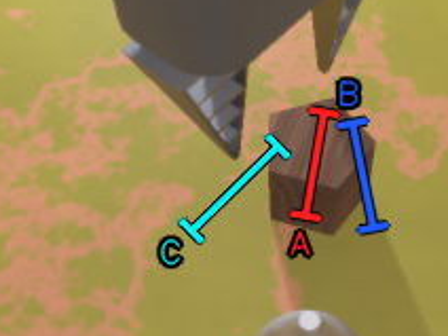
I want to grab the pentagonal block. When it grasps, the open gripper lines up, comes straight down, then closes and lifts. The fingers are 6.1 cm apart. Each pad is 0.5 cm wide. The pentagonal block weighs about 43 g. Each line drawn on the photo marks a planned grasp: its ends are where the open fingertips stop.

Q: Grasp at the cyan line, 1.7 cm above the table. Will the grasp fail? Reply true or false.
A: true
